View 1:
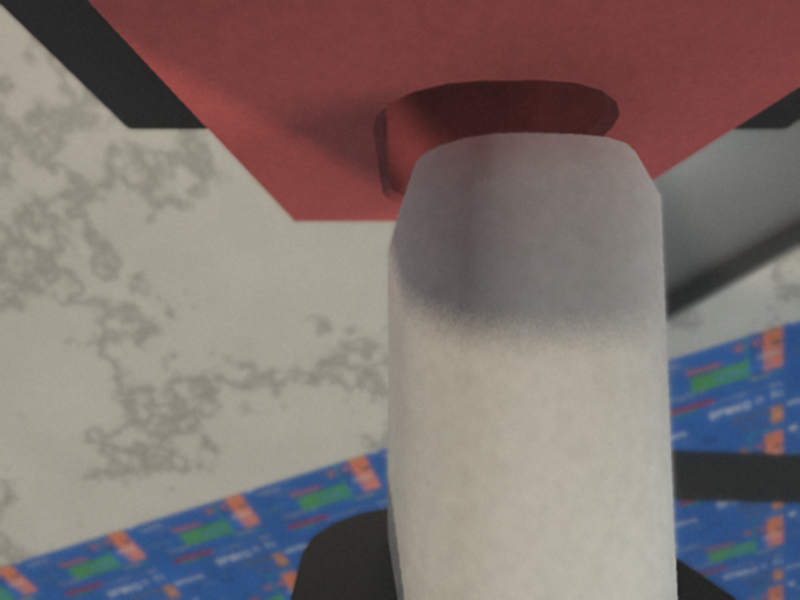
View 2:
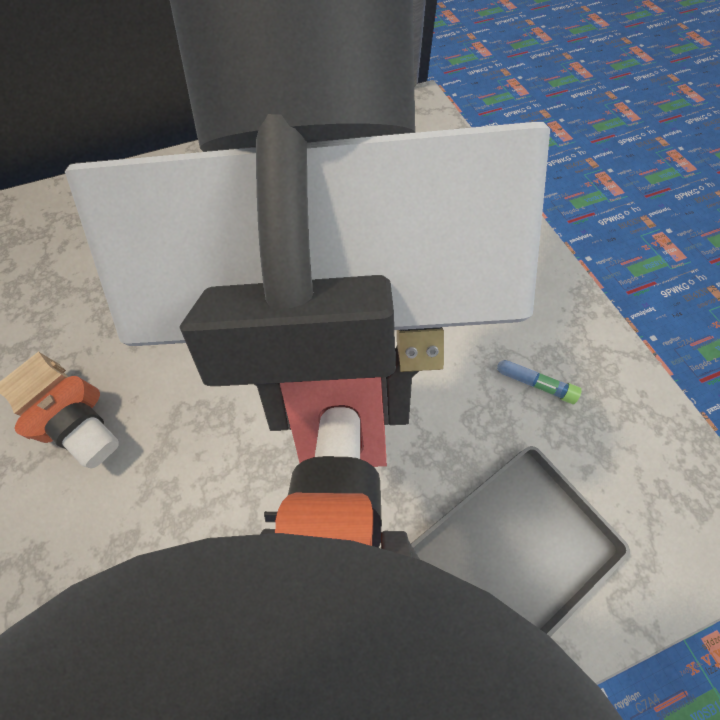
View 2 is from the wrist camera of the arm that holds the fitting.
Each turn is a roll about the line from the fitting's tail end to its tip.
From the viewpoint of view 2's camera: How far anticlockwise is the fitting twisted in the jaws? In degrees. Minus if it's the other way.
0
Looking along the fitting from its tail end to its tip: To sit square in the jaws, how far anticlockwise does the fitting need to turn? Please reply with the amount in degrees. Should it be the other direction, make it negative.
0
